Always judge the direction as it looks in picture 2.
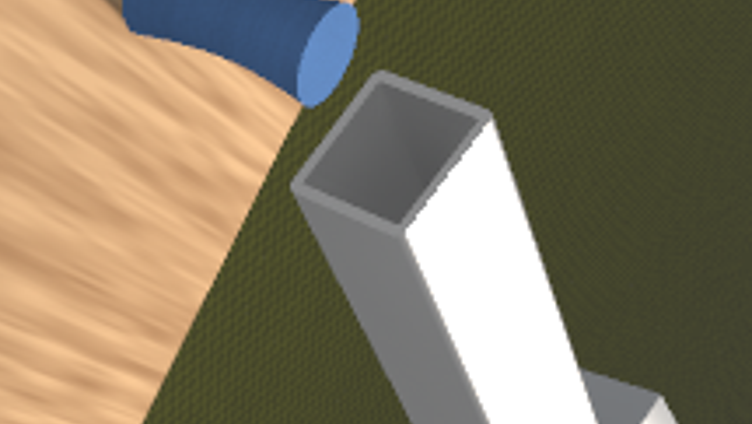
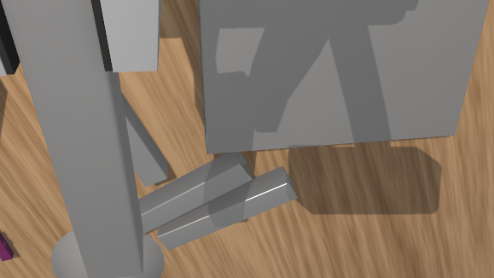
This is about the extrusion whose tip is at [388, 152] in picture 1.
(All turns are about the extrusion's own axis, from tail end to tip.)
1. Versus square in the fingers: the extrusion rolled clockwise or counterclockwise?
Counterclockwise
